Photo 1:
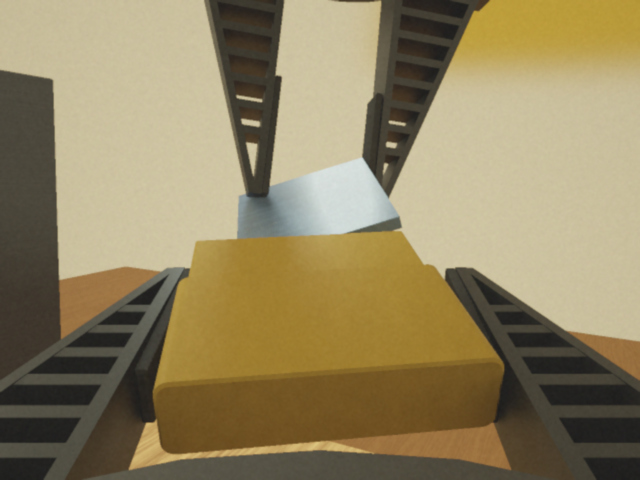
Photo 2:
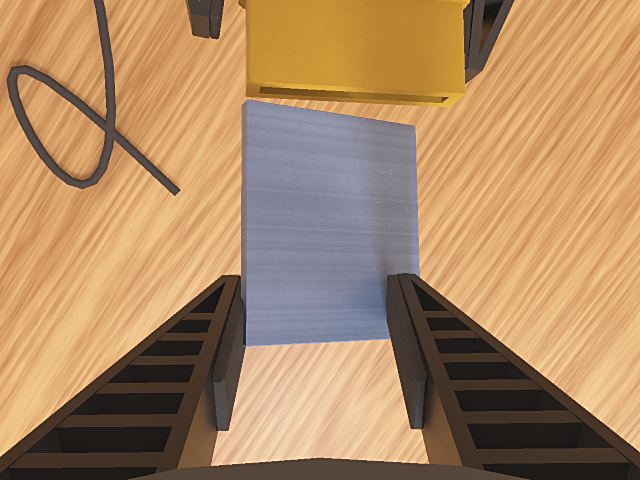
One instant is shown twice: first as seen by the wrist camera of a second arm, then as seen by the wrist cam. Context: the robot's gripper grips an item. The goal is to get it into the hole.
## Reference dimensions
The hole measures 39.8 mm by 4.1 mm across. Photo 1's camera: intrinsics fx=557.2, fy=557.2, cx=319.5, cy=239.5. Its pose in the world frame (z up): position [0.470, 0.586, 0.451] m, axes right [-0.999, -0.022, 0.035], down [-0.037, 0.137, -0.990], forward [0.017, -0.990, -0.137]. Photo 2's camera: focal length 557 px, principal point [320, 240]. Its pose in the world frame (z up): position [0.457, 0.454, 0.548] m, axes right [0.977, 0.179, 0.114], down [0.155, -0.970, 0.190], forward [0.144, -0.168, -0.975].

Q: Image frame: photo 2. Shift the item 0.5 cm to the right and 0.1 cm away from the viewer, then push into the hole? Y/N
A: No. Twist the item 15.9 degrees anticlockwise, as seen from its back end. Then make that move, and slide it straight in.

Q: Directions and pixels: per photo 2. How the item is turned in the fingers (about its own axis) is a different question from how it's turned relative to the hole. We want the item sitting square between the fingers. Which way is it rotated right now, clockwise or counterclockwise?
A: Right now it's rotated clockwise, by 26.4°.

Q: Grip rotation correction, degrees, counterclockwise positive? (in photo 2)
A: +26.4°
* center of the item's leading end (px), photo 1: [319, 247]
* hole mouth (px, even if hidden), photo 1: [301, 255]
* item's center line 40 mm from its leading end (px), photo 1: [303, 188]
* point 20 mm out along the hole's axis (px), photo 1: [294, 221]
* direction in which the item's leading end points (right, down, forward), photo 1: [0.12, 0.42, -0.90]
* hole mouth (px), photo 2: [355, 95]
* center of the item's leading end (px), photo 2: [334, 115]
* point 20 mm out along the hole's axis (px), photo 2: [356, 190]
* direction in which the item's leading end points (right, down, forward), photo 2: [-0.01, -0.99, 0.10]
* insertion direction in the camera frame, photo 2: [-0.01, -1.00, 0.08]
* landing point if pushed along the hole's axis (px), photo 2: [333, 94]
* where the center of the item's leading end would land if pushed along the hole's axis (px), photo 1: [322, 255]

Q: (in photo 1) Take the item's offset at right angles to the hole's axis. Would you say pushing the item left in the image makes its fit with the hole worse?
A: No
